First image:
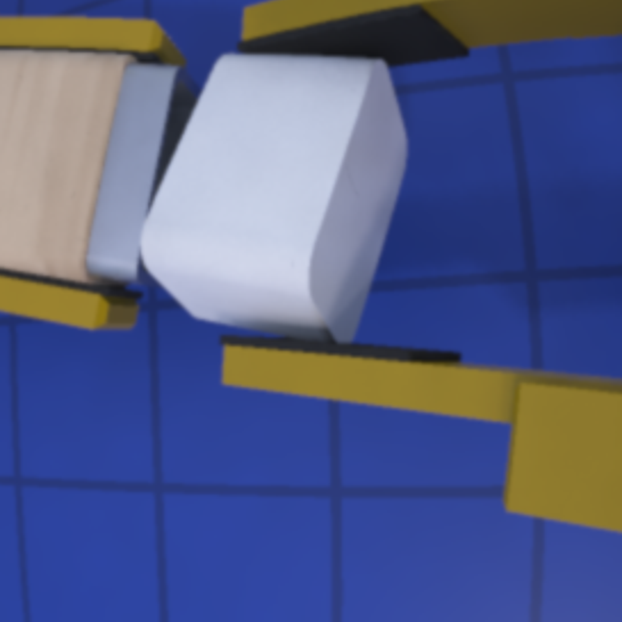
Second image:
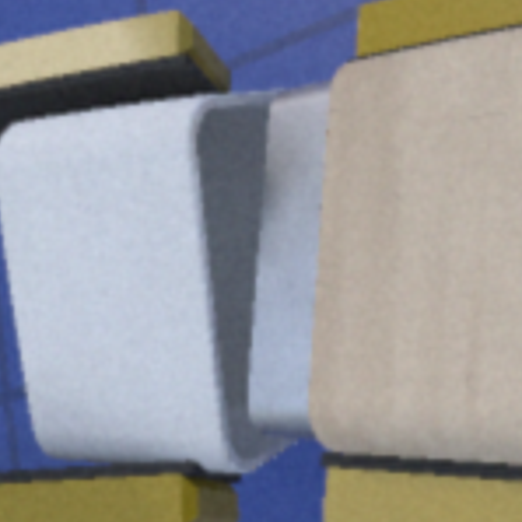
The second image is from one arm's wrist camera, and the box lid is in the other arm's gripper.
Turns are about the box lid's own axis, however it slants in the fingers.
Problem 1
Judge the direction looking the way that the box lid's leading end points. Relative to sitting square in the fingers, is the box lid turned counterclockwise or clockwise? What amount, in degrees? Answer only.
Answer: clockwise, 22°
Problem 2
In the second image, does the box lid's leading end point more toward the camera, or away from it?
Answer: toward
